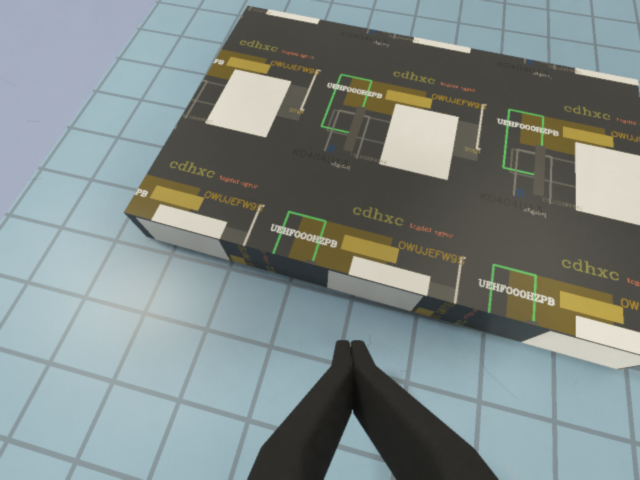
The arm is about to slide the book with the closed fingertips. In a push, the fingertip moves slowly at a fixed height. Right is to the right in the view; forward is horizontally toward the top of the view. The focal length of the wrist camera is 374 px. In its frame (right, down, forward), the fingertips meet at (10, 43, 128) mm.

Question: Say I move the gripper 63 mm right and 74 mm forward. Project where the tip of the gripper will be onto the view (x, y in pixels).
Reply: (490, 183)

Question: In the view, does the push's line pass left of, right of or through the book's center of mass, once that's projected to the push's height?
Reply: Right of it

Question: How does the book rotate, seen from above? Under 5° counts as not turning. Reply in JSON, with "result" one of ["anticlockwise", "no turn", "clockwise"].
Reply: {"result": "anticlockwise"}

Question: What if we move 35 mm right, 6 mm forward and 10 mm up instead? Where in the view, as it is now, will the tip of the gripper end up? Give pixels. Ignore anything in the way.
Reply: (458, 341)

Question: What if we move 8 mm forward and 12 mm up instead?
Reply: (351, 333)
